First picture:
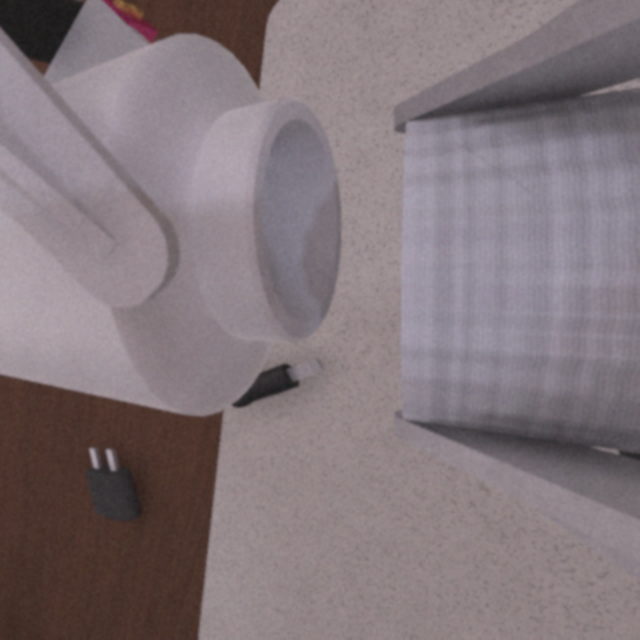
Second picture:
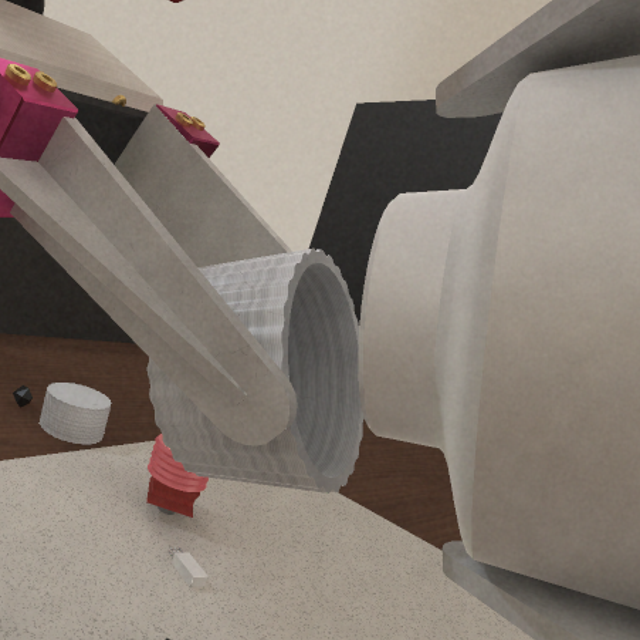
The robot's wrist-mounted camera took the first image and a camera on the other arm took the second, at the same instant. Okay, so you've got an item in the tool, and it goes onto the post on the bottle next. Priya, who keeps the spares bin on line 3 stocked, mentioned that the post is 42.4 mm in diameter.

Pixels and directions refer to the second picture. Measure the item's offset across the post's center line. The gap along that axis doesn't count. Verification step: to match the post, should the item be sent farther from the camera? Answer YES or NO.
NO
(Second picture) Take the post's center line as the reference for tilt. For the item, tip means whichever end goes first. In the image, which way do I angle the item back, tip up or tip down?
Tip down
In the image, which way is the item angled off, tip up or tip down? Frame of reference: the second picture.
Tip up
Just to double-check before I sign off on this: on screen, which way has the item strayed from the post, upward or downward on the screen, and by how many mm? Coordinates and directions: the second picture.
Downward, 11.0 mm
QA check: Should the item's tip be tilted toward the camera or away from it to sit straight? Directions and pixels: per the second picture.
The tip should be tilted 2.4° away from the camera.
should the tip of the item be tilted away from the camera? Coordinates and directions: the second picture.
yes
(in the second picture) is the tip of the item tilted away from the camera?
no
